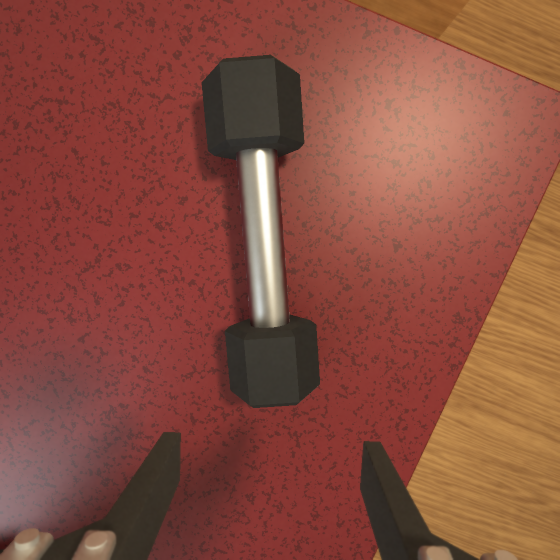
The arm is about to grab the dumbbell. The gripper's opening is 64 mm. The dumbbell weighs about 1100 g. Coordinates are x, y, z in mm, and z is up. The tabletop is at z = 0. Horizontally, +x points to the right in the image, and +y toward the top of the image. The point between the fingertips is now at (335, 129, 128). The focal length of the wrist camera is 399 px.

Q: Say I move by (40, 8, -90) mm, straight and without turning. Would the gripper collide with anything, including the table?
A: Yes

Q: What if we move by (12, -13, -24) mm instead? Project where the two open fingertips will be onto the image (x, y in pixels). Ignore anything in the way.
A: (225, 454) and (379, 461)

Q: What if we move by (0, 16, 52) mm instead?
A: (118, 520) and (410, 533)

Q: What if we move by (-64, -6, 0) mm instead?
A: (2, 472) and (182, 480)

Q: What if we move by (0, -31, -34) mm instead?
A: (201, 478) and (344, 485)

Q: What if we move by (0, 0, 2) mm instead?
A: (178, 460) and (362, 469)

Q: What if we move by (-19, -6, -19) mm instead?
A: (145, 445) and (304, 452)

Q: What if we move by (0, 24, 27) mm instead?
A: (153, 431) and (383, 442)

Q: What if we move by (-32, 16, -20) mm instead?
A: (112, 391) and (273, 399)
